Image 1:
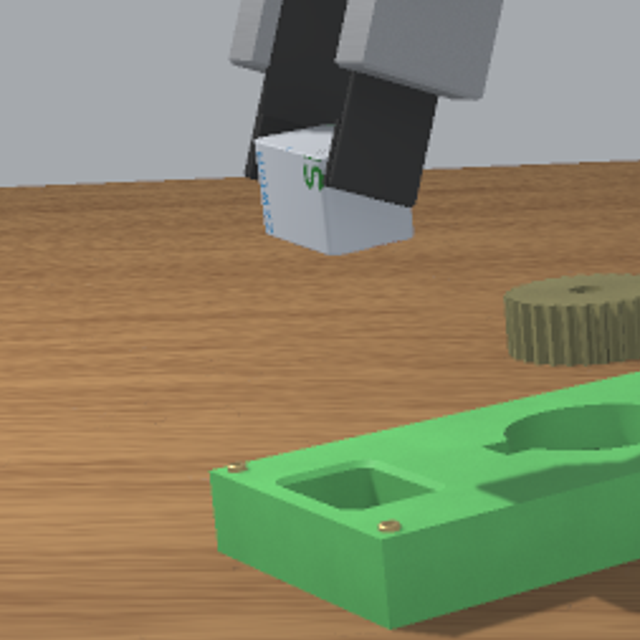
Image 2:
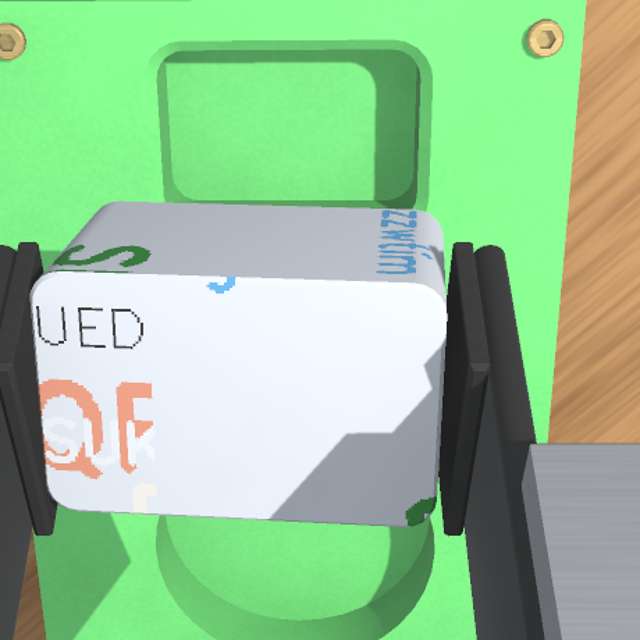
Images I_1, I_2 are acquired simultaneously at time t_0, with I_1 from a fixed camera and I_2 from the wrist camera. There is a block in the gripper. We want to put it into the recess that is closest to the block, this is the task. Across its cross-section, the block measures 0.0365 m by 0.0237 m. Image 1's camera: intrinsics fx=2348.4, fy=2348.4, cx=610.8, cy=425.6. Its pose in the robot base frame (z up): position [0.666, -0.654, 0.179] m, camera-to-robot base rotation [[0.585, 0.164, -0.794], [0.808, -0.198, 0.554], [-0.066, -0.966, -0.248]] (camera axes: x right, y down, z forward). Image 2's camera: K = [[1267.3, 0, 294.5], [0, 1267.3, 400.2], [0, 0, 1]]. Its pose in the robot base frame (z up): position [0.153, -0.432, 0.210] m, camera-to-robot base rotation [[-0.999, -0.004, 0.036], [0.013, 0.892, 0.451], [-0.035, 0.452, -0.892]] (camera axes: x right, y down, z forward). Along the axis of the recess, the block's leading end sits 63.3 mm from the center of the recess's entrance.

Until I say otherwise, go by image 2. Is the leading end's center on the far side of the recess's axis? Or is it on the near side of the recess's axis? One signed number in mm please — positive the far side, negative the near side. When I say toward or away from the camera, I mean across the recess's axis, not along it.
1.2
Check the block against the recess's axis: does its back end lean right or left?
Left
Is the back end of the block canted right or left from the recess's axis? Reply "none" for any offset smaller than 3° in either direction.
Left
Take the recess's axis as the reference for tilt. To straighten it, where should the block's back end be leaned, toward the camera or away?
It should be leaned away from the camera.
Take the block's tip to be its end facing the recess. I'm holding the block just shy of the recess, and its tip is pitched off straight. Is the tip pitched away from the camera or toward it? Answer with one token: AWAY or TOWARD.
AWAY
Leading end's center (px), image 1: (339, 235)
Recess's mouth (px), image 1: (359, 483)
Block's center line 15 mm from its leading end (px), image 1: (332, 175)
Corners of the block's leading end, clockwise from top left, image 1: (261, 233), (344, 214), (418, 237), (332, 257)
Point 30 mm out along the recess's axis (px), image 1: (347, 368)
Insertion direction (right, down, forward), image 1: [0.07, 0.97, 0.25]
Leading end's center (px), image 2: (266, 313)
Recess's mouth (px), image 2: (288, 141)
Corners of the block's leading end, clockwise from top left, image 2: (90, 199), (444, 209), (433, 421), (104, 407)
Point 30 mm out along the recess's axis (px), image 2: (279, 204)
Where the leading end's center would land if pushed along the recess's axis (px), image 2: (289, 149)
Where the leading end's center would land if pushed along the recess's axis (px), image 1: (362, 482)
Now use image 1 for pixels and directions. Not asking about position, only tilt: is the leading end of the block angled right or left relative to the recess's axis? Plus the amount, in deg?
Right, 1°
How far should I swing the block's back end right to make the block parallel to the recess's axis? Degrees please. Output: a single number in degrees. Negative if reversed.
1
